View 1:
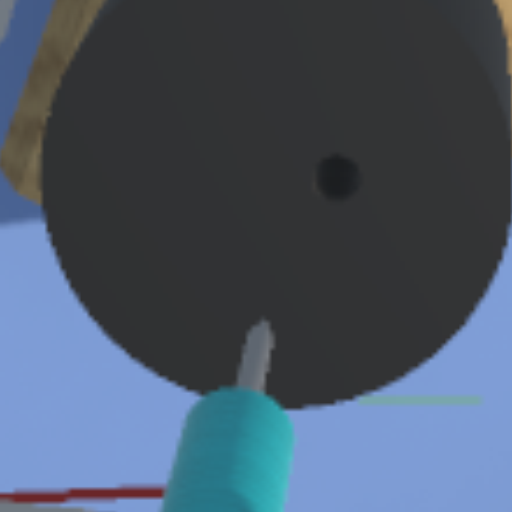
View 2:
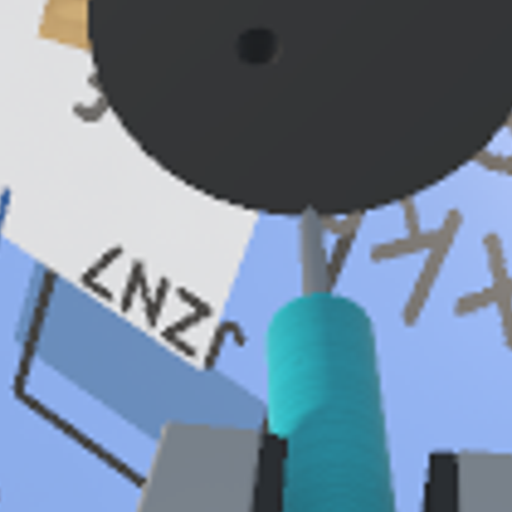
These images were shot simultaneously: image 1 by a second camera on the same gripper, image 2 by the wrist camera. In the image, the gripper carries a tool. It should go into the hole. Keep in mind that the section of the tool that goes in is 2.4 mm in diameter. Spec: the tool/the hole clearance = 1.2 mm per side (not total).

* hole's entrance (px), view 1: (335, 178)
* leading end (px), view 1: (264, 321)
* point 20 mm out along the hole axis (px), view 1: (323, 252)
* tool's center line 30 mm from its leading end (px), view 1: (228, 484)
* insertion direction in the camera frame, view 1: [0.13, -0.62, 0.78]
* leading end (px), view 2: (309, 207)
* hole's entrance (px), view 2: (258, 47)
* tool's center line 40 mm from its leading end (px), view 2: (330, 465)
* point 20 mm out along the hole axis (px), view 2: (261, 126)
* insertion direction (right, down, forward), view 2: [-0.06, -0.71, 0.70]
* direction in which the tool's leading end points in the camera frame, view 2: [-0.06, -0.71, 0.70]
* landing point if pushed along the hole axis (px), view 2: (296, 48)
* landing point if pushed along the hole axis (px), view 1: (296, 174)

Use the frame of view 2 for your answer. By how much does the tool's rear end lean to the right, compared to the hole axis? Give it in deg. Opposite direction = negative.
0.0

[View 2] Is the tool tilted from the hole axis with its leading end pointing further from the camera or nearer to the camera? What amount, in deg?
0.0 deg

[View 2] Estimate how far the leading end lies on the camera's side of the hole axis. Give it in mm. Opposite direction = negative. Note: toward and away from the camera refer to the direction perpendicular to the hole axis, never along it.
0

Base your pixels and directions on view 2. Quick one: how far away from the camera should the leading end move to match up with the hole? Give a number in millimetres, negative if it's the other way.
0
